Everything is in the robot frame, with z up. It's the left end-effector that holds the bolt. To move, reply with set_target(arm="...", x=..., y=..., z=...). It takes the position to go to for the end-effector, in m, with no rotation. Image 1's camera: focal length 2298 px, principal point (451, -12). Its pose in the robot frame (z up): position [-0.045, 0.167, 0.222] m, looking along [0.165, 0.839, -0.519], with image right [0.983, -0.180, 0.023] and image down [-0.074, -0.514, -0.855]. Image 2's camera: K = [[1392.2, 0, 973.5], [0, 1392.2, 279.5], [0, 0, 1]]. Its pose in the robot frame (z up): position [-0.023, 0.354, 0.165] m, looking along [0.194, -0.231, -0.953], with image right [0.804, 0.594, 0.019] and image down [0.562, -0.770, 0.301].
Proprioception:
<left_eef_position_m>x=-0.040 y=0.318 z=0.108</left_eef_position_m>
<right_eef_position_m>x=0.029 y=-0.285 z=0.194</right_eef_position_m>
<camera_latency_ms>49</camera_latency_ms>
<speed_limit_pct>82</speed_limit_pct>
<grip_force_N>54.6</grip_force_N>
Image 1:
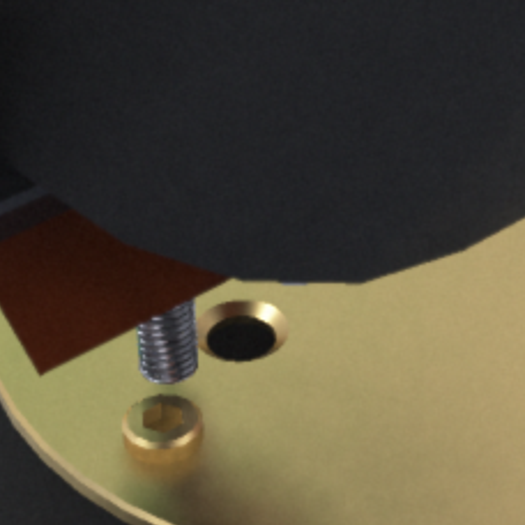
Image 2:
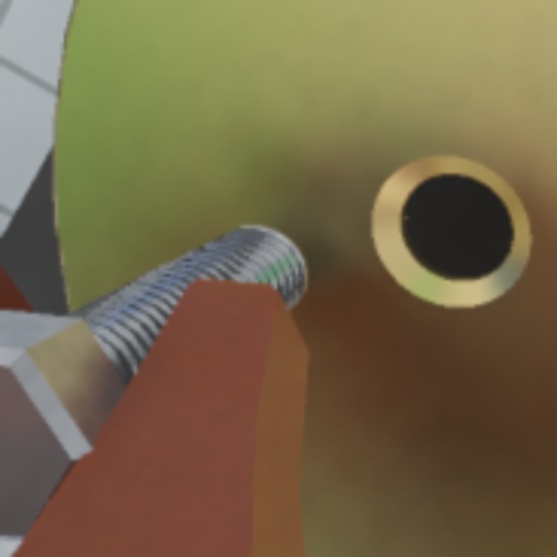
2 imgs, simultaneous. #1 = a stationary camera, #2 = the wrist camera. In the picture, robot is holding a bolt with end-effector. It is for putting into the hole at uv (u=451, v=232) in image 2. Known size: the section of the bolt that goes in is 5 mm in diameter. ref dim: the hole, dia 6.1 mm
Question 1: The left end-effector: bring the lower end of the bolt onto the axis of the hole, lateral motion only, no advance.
set_target(arm="left", x=-0.033, y=0.325, z=0.108)
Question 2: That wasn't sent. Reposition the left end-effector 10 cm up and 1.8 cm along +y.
set_target(arm="left", x=-0.040, y=0.336, z=0.208)
